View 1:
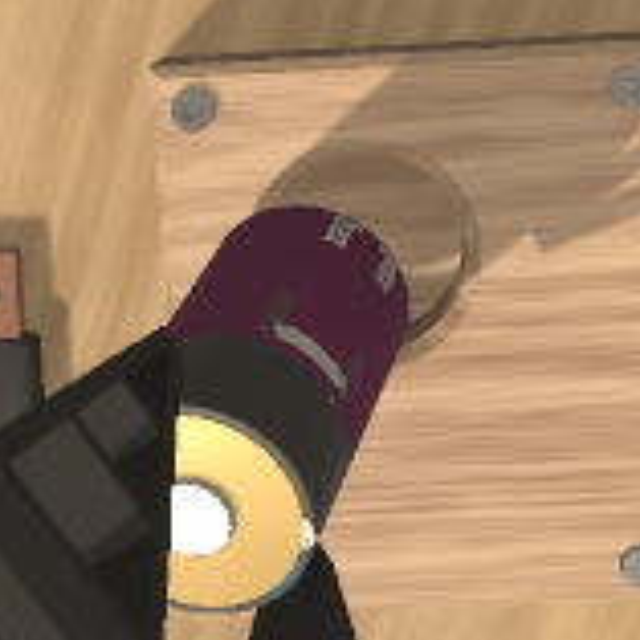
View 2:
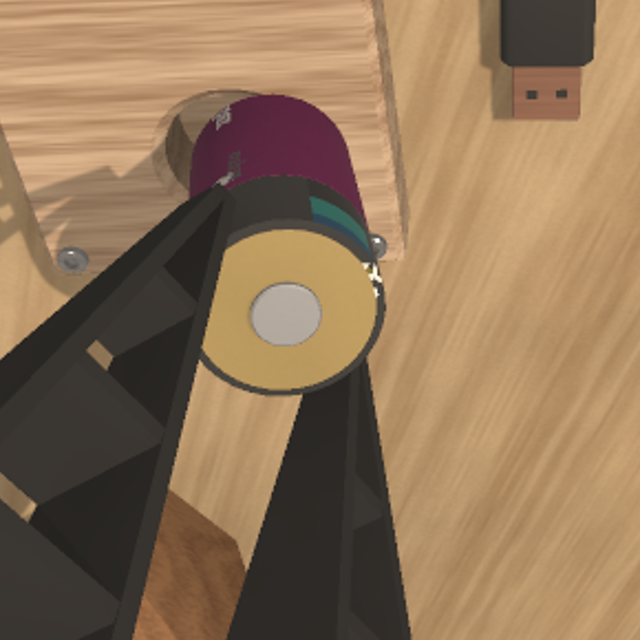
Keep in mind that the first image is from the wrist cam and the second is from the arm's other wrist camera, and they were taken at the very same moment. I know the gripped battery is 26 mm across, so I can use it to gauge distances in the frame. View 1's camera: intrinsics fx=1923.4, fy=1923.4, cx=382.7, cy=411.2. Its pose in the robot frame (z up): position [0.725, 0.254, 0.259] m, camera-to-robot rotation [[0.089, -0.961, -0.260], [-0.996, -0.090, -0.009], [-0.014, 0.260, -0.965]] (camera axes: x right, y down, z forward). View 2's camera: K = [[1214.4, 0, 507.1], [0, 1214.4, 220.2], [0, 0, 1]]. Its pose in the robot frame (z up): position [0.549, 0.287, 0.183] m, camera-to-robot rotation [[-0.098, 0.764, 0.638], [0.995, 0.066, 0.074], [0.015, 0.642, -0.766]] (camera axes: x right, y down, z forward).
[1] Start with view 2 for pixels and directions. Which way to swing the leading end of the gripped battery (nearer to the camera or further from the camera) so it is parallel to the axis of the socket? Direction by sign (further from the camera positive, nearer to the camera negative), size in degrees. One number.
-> -18
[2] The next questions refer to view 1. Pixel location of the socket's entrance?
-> (363, 256)
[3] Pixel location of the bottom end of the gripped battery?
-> (309, 298)
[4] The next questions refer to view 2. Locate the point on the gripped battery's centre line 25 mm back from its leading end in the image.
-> (277, 231)
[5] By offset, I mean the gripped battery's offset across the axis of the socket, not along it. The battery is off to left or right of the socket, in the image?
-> Right
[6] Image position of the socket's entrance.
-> (240, 162)
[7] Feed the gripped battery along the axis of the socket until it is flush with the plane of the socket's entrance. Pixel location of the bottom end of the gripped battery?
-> (277, 143)
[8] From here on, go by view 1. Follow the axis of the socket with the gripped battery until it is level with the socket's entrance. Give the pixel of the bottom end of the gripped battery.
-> (311, 287)
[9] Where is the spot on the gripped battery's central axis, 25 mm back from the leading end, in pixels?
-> (256, 396)
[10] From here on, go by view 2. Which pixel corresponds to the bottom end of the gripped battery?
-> (271, 168)
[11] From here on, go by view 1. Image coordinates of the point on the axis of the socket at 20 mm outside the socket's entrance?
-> (359, 287)
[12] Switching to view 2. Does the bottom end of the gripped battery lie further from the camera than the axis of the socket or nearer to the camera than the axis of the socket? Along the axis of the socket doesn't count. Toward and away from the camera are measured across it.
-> nearer
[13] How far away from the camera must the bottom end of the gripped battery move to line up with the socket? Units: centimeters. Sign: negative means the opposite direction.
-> 0.59
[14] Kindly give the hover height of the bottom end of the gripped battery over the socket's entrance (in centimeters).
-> 0.69
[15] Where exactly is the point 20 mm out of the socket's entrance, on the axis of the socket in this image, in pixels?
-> (221, 238)
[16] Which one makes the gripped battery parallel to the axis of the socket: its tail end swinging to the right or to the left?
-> left
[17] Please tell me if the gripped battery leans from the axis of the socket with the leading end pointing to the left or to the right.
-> left
